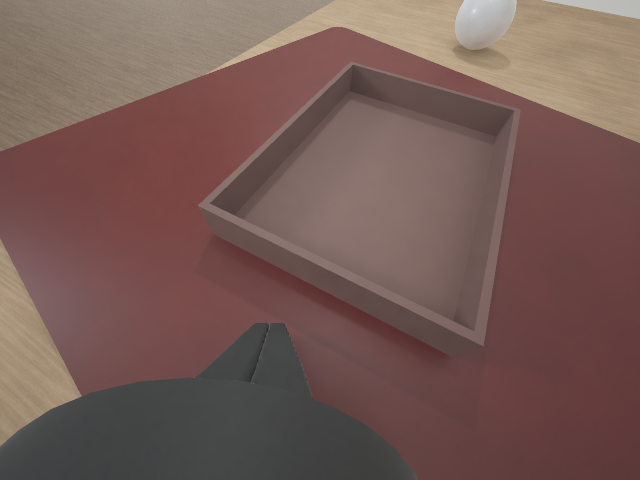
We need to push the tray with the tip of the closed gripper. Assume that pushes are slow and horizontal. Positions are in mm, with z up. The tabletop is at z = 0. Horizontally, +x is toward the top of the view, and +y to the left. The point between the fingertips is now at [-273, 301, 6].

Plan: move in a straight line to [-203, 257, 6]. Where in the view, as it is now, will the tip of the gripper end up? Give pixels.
[355, 211]

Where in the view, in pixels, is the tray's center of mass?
[383, 170]

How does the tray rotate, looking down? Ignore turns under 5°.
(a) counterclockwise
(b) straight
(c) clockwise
b

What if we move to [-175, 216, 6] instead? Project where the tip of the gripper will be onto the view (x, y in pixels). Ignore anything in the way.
[414, 180]

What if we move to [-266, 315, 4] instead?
[240, 317]
